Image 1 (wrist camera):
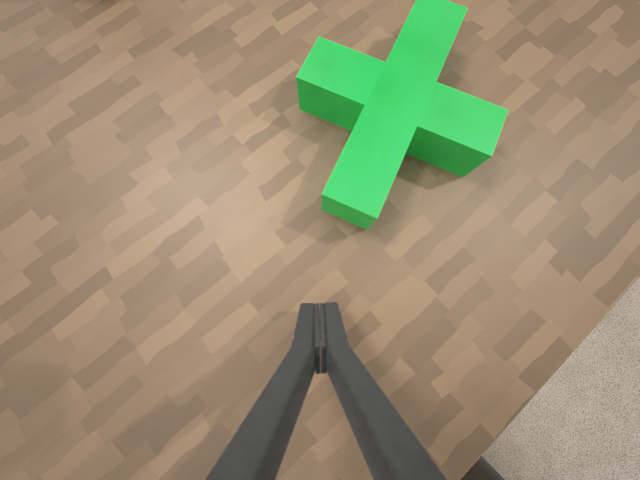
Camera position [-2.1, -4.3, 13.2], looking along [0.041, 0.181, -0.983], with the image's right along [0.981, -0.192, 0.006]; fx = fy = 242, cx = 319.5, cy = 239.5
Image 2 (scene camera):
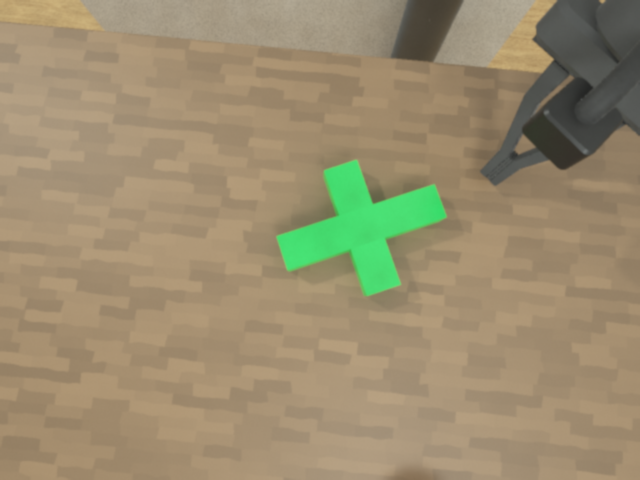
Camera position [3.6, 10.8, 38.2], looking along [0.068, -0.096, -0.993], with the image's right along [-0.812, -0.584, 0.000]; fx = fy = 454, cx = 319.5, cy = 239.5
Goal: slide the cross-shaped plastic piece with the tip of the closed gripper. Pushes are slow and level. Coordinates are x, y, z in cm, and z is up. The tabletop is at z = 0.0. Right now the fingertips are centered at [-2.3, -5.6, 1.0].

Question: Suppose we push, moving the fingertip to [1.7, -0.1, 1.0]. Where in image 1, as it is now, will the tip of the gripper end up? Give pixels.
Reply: [373, 193]

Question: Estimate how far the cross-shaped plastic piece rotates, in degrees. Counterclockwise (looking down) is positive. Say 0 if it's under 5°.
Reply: 0

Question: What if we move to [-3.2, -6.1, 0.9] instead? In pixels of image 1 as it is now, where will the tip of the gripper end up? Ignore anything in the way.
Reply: [304, 329]

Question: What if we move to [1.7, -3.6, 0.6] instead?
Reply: [387, 258]

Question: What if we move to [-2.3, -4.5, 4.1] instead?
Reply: [313, 294]

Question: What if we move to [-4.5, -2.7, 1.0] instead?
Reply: [265, 264]

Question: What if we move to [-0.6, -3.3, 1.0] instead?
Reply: [344, 260]
